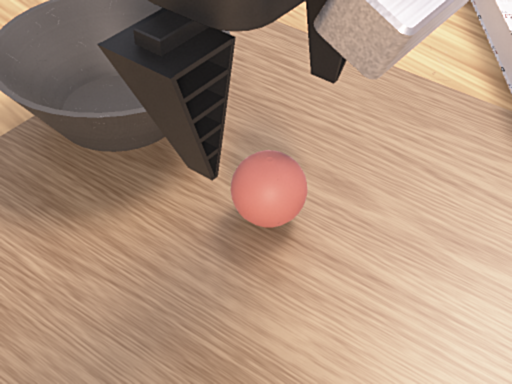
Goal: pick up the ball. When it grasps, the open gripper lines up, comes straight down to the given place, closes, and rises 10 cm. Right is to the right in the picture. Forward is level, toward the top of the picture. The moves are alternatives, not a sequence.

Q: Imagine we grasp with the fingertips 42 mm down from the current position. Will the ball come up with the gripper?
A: Yes

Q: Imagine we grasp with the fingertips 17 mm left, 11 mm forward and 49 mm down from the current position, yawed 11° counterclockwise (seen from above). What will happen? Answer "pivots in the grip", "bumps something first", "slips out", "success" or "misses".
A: slips out

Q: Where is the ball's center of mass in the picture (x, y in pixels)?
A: (269, 188)

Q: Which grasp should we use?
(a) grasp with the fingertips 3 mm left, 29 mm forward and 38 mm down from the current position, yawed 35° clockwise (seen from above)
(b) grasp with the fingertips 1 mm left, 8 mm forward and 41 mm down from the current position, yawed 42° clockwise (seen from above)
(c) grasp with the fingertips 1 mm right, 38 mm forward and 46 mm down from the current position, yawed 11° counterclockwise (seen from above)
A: (b)

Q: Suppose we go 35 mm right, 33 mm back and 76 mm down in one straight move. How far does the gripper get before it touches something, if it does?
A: About 70 mm

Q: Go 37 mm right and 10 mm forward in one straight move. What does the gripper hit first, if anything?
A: Nothing

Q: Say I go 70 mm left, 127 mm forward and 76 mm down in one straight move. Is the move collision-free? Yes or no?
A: No
